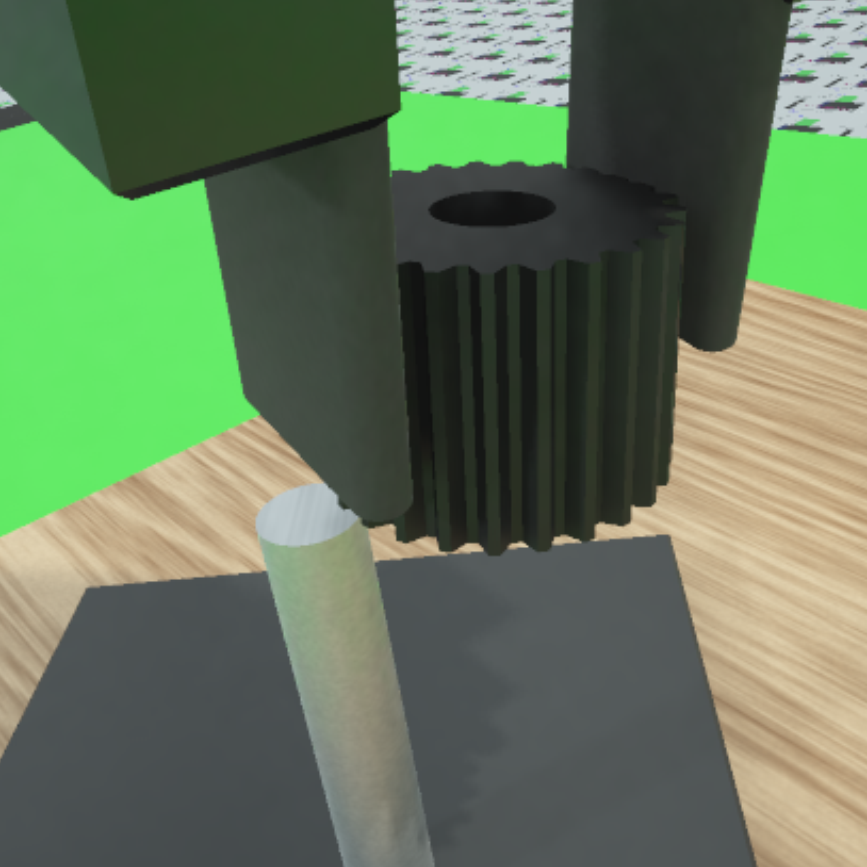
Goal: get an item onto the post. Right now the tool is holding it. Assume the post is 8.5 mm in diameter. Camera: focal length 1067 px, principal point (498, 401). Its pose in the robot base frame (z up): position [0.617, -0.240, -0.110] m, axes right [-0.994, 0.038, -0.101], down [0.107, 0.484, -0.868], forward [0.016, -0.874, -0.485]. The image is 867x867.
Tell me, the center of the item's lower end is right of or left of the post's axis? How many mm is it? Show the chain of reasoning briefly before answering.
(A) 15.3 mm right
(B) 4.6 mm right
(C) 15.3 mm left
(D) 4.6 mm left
Lower end at (498, 456), post at (309, 513)
Gap along the axis ≈ 2.5 mm
Pushed straight on, it lands at (501, 482)
Its miss has a component of 194.4 px right
Scale that way ≈ 12.67 px/mm
Offset = 194.4 / 12.67 = 15.3 mm
So: A
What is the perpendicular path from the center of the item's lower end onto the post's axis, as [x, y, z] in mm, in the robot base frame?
[15.3, 1.4, 0.0]
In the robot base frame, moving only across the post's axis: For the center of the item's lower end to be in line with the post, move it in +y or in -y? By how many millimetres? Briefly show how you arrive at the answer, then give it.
Move right ≈ -15.3 mm, along [-0.99, -0.13, 0.00]
Move away from the camera ≈ 0.6 mm, along [0.13, -0.99, 0.00]
y: -15.3 × -0.13 + 0.6 × -0.99 = 1.4 mm
So: +y, 1.4 mm
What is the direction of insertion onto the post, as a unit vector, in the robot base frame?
[0.00, 0.00, -1.00]
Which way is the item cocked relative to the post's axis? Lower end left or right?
left
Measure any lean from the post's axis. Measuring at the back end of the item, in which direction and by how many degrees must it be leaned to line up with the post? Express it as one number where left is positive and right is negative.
+5°
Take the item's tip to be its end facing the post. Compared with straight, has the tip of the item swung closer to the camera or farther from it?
closer
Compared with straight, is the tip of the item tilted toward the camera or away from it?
The tip is tilted 2° toward the camera.
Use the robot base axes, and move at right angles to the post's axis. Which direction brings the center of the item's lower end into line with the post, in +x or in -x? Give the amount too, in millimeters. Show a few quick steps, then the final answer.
Move right ≈ -15.3 mm, along [-0.99, -0.13, 0.00]
Move away from the camera ≈ 0.6 mm, along [0.13, -0.99, 0.00]
x: -15.3 × -0.99 + 0.6 × 0.13 = 15.2 mm
So: +x, 15.2 mm
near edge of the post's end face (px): (310, 544)
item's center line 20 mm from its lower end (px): (492, 208)
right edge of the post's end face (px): (362, 503)
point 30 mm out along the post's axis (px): (223, 137)
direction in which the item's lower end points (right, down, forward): [0.02, 0.89, 0.45]
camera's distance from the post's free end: 8.6 cm
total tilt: 5°
